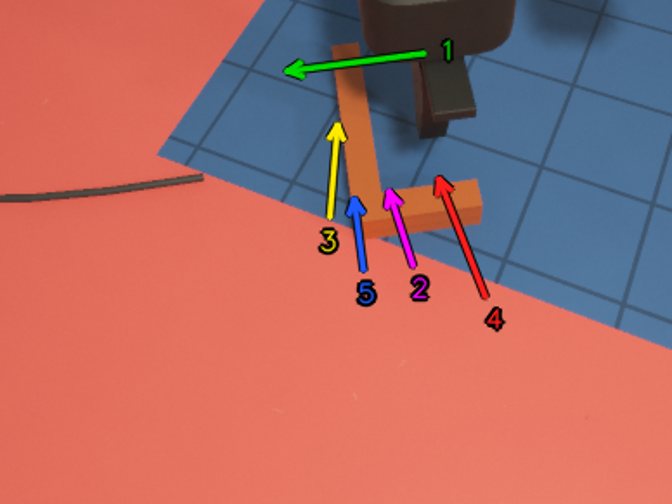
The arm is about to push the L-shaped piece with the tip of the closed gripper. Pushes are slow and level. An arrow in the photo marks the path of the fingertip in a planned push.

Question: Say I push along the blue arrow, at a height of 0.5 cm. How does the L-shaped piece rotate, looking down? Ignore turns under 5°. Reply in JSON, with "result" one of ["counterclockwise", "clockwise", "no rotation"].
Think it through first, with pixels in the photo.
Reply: The push goes from (363, 269) to (354, 199).
In the photo, it goes mostly up.
The center of mass is at (378, 156).
The push's line passes left of the center of mass.
Pushing up, left of the center of mass, turns it clockwise.
Answer: {"result": "clockwise"}
